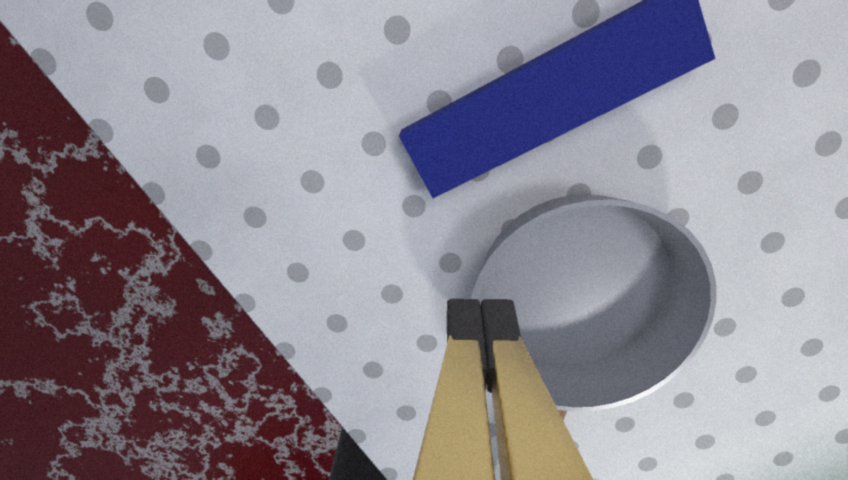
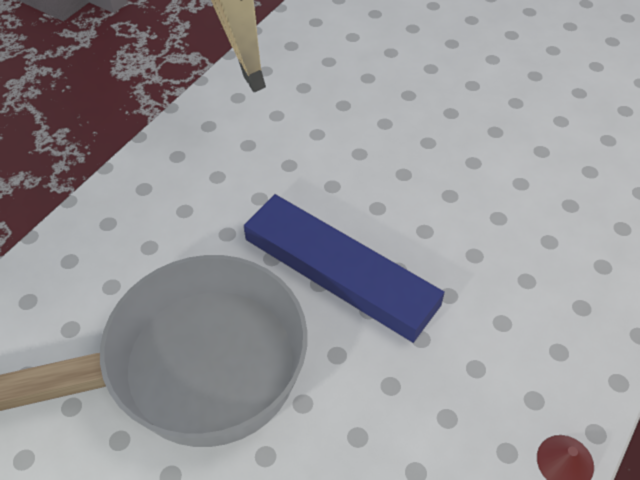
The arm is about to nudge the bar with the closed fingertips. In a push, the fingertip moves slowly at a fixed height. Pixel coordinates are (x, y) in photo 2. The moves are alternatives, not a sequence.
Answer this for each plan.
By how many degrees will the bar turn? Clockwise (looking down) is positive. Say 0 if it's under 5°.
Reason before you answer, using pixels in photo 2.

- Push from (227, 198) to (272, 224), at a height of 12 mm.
Center of mass: (340, 264)
The line of the push goes through the center of mass.
That leaves almost no lever to turn it.
Answer: 0

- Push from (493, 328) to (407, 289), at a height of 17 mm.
Center of mass: (340, 264)
Looking along the push, its line passes 1 mm right of the center of mass.
That leaves almost no lever to turn it.
Answer: 0

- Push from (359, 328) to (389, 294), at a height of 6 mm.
Center of mass: (340, 264)
Looking along the push, its line passes 48 mm right of the center of mass.
Pushing on the right turns it counterclockwise.
Answer: -19

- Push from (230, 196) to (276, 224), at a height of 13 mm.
Center of mass: (340, 264)
The line of the push goes through the center of mass.
That leaves almost no lever to turn it.
Answer: 0
